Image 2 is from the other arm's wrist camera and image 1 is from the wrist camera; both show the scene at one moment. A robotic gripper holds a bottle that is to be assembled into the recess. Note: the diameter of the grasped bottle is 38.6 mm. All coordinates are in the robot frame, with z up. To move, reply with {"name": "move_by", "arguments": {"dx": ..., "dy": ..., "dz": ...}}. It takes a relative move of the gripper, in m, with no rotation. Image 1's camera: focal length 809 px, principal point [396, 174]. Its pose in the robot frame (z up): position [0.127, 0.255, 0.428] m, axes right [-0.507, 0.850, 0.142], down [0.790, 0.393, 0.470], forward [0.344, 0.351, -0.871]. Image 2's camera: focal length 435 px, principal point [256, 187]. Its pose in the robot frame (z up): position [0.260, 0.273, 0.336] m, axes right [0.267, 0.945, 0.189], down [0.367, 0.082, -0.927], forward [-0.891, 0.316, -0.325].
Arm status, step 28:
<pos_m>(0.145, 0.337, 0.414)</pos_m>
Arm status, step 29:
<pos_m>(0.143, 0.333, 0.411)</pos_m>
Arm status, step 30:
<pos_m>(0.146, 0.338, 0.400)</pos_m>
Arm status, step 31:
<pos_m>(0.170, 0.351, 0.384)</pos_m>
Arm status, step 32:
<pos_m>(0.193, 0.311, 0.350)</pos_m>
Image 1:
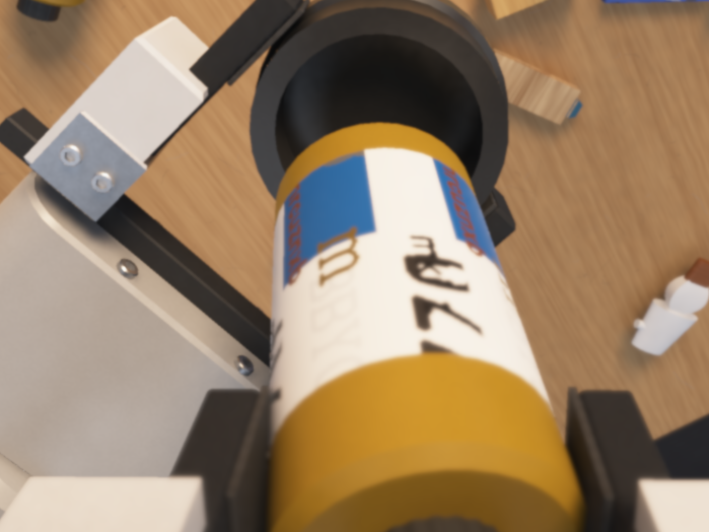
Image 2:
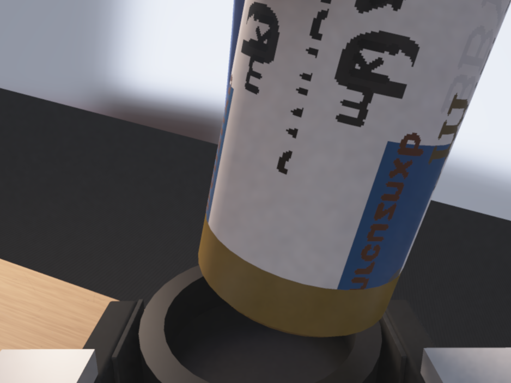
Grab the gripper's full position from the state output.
(0.193, 0.311, 0.350)
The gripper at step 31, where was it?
(0.170, 0.351, 0.384)
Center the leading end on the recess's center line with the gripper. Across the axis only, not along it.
{"name": "move_by", "arguments": {"dx": -0.008, "dy": -0.004, "dz": -0.001}}
